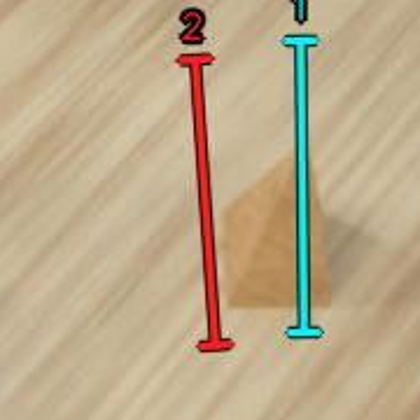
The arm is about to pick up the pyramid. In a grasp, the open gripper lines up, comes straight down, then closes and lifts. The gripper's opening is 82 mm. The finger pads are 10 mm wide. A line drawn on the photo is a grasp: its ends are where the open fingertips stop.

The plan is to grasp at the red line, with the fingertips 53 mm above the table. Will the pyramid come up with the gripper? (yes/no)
no
